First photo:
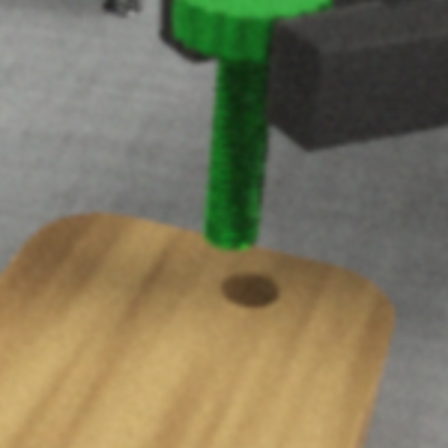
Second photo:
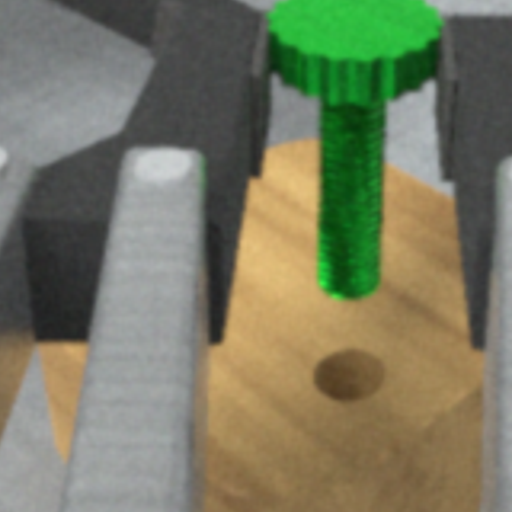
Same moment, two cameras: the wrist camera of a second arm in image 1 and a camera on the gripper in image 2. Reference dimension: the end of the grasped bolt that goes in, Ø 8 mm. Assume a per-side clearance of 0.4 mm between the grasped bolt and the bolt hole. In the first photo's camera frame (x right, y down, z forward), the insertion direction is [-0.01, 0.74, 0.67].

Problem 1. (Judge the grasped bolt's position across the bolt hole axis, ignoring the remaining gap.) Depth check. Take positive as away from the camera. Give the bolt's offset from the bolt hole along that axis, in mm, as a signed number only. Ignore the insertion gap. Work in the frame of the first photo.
-2.4
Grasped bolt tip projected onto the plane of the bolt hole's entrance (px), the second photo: (351, 349)
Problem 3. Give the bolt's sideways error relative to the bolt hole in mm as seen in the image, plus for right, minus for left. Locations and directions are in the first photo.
-3.8 mm
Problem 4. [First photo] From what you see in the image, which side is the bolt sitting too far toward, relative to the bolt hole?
The left
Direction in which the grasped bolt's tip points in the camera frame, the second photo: [-0.03, 0.91, 0.40]
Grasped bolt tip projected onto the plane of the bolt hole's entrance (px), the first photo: (223, 296)
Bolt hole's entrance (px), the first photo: (250, 290)
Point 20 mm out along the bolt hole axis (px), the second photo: (343, 237)
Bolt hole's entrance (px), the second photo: (349, 374)
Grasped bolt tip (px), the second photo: (348, 281)
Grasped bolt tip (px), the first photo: (230, 237)
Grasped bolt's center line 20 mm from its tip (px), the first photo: (242, 105)
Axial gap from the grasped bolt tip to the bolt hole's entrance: 10.3 mm
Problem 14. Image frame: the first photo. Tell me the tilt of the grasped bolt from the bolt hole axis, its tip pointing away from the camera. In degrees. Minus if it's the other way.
-3
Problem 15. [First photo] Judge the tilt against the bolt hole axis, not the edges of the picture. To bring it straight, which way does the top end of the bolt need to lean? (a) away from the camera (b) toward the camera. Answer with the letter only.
b
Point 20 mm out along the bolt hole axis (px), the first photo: (267, 171)
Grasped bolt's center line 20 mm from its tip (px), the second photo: (352, 139)
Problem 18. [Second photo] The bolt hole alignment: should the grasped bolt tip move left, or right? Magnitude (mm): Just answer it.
Left, 0.4 mm
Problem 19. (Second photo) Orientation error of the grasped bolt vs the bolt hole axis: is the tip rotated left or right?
Left
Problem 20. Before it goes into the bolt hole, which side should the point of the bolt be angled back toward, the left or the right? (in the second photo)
It should be angled back toward the right.
